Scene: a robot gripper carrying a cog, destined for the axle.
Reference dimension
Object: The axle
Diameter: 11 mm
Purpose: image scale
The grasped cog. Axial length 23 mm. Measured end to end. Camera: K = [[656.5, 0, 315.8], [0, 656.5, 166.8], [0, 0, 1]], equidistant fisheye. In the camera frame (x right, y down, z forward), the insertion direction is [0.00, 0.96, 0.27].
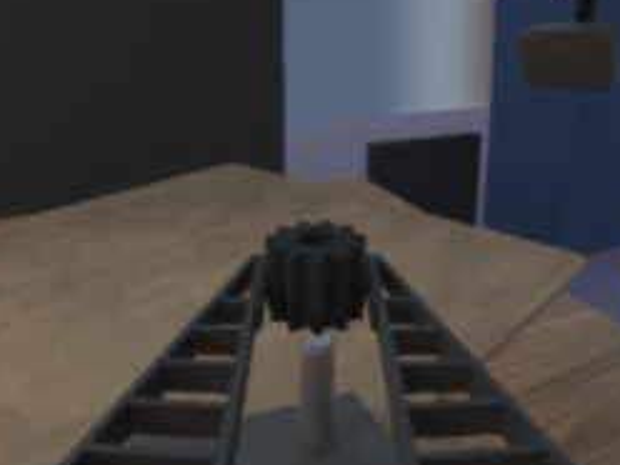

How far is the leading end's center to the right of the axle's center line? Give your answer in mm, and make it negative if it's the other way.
-0.1
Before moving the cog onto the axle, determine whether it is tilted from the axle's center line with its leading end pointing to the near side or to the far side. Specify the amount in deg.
1° to the far side
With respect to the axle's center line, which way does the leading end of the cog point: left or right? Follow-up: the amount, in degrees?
0°
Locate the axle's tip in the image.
[316, 340]
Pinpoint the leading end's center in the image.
[316, 310]
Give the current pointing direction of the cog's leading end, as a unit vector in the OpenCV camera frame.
[0.01, 0.96, 0.29]
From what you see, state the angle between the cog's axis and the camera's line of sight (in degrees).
61
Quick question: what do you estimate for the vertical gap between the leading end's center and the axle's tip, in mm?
10.0
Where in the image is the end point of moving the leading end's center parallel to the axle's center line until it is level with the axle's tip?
[316, 340]
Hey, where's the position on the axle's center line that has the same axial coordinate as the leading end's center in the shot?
[316, 310]
